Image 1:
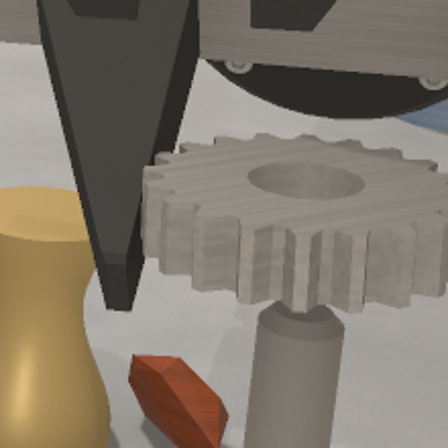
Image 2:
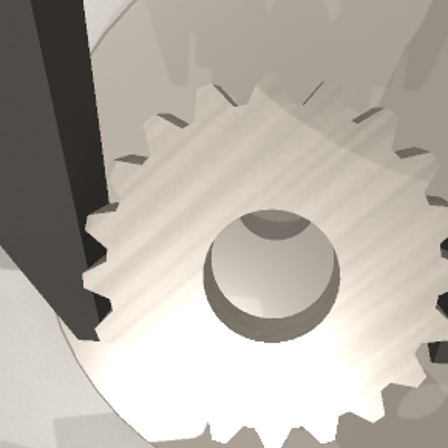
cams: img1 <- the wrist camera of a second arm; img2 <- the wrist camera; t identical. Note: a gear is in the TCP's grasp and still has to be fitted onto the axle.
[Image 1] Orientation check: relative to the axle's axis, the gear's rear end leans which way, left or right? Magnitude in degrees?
Left, 3 deg
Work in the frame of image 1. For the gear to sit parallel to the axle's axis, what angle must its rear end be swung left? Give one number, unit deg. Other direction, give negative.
-3
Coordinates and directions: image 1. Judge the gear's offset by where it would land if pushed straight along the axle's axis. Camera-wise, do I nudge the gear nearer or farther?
farther
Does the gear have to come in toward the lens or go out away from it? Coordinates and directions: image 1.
out
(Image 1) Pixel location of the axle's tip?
x=302, y=309
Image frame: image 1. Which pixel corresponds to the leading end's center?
x=301, y=249
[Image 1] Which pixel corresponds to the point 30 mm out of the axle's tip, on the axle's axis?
x=326, y=113
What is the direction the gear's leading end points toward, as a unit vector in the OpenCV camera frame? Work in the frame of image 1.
[-0.04, 0.98, 0.18]
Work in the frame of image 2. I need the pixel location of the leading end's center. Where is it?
x=272, y=260
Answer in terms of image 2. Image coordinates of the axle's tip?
x=277, y=199
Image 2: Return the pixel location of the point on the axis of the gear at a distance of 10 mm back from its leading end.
x=271, y=278
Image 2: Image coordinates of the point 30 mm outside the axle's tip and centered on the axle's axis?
x=291, y=237
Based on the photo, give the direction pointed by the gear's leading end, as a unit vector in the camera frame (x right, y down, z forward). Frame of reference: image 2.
[0.06, -0.32, 0.95]
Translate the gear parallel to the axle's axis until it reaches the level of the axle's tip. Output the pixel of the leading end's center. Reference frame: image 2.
x=269, y=243
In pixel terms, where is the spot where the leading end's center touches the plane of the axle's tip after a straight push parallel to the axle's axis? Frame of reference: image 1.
x=292, y=326
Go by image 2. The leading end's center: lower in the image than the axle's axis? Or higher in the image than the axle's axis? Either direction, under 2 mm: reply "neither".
Lower
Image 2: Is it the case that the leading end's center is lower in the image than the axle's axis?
Yes
